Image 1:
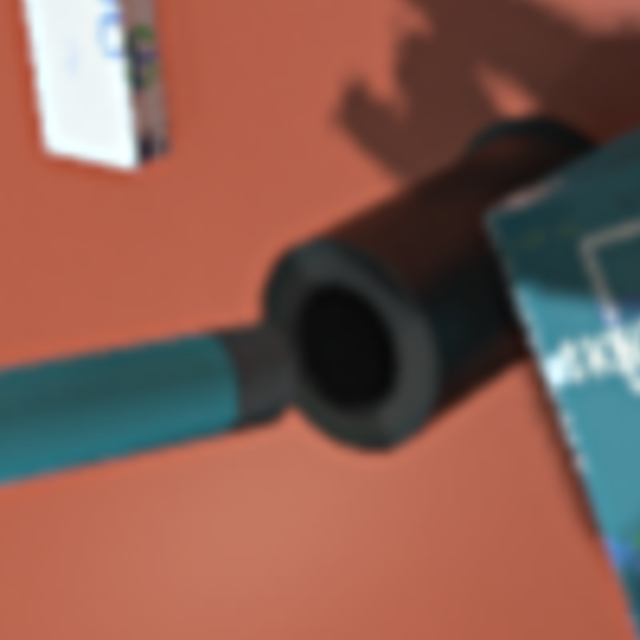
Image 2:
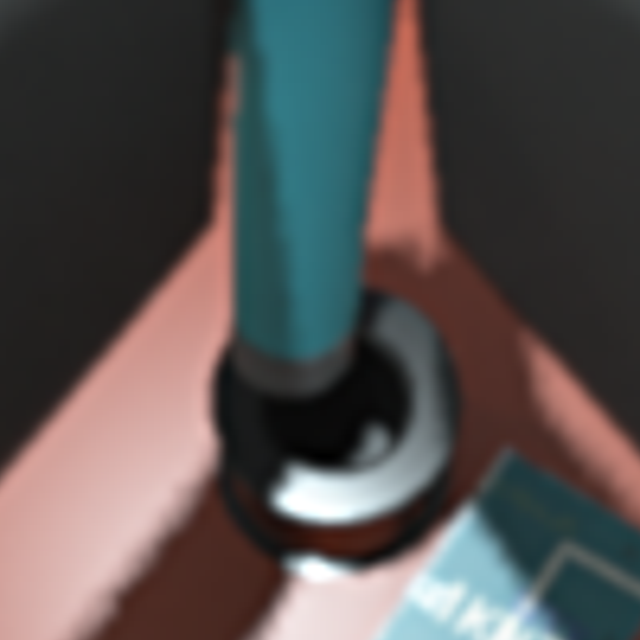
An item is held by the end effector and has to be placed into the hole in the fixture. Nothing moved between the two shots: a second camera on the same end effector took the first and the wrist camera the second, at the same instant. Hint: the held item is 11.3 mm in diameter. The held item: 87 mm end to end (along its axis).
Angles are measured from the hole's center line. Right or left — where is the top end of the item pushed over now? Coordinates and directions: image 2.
It is pushed over to the right.

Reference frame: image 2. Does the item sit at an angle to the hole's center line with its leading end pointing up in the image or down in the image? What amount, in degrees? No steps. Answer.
down, 14°
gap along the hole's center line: 6 mm
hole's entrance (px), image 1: (342, 348)
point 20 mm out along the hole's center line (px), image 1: (220, 420)
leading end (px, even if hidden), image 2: (289, 346)
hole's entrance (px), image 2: (335, 398)
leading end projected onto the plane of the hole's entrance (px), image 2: (290, 359)

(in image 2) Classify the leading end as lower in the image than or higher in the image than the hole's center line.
higher

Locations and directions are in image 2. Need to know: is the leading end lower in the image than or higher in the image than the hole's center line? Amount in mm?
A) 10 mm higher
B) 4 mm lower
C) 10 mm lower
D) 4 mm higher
D
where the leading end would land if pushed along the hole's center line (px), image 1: (303, 352)

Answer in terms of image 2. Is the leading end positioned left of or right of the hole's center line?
left

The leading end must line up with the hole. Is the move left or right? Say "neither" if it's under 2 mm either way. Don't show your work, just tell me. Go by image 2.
right
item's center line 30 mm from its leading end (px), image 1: (29, 420)
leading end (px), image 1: (268, 372)
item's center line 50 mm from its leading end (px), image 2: (316, 15)
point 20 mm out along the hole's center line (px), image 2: (336, 354)

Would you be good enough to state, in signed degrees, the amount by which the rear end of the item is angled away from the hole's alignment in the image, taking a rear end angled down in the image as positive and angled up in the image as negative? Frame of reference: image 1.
-14°

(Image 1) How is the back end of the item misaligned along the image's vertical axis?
Tilted up

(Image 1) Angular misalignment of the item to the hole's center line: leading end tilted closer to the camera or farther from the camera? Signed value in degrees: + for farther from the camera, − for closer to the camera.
-3

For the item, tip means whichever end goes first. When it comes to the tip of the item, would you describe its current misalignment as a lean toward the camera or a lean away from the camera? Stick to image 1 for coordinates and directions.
Toward
